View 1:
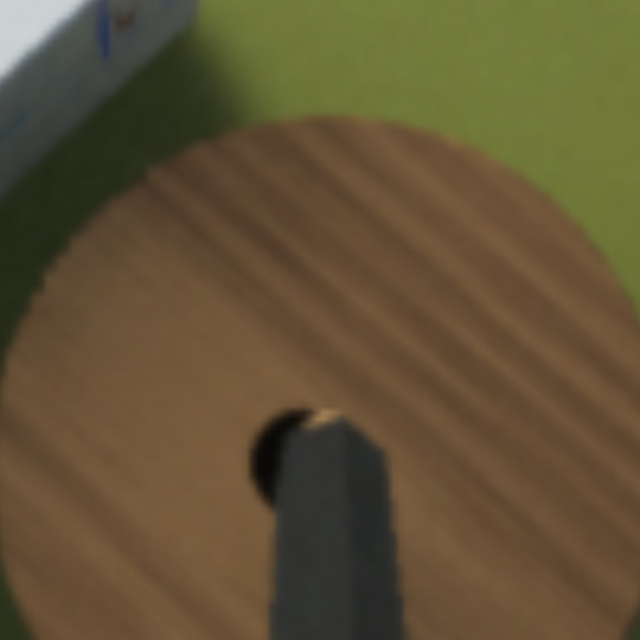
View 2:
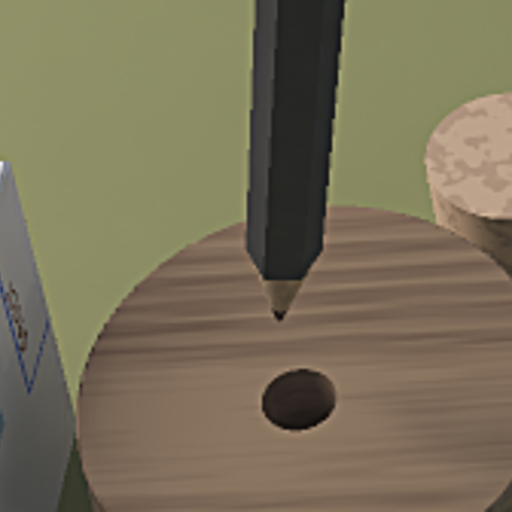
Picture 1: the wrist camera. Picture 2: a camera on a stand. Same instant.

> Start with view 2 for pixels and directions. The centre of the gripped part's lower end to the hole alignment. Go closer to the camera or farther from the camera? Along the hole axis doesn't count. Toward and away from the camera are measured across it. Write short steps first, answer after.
Leading end at [279, 318], hole at [299, 399]
Gap along the axis ≈ 11.4 mm
Pushed straight in, it lands at [288, 373]
Its miss has a component of 27.5 px farther from the camera
Scale that way ≈ 6.13 px/mm
Offset = 27.5 / 6.13 = 4.5 mm
So: closer
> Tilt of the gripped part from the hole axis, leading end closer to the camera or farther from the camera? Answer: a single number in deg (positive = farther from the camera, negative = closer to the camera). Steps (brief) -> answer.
If it were straight, the gripped part would be seen about 40° from end-on
It's seen about 24° from end-on
Its rear end leans 40 - 24 = 16° closer to the camera, so its leading end points farther from the camera
So: 16
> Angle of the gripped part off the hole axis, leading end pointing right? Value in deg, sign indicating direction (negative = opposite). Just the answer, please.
-6
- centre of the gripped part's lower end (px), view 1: [329, 409]
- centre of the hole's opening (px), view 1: [303, 463]
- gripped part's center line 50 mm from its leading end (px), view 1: [334, 590]
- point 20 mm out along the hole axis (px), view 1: [317, 456]
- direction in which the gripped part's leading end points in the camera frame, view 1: [-0.03, -0.03, 1.00]
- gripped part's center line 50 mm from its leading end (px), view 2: [291, 133]
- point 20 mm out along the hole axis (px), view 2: [282, 300]
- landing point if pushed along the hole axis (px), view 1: [321, 415]
